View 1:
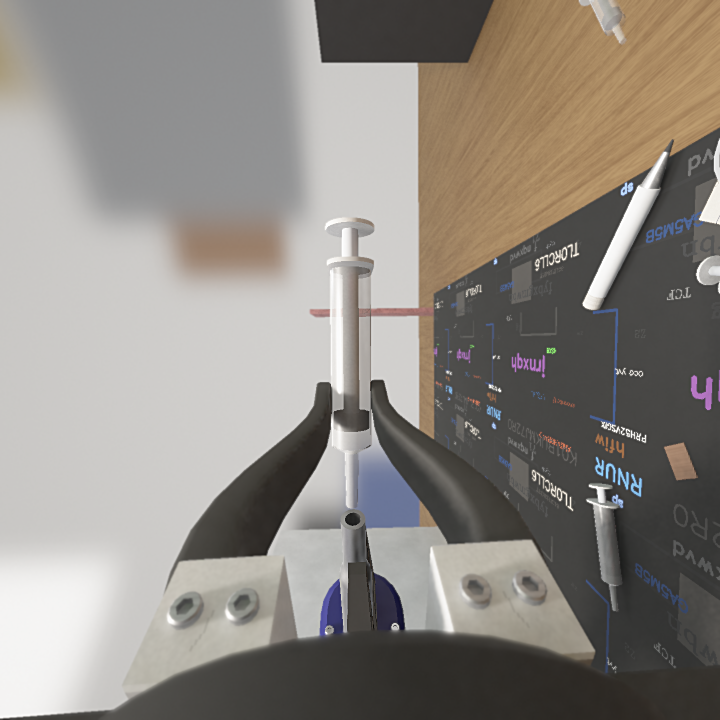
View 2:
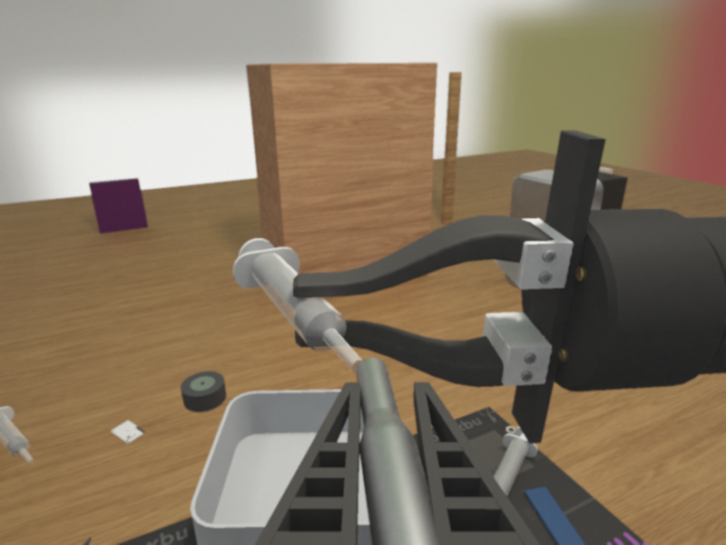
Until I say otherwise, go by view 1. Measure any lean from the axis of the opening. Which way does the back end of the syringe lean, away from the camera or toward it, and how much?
Away from the camera, 21 degrees.
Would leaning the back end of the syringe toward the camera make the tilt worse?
No
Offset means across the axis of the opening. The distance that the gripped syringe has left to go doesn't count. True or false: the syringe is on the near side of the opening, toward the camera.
False
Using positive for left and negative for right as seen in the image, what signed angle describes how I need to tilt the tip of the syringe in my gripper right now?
-2°
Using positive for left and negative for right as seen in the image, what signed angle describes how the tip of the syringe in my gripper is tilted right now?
2°
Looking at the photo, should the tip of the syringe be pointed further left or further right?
It should be pointed further right.
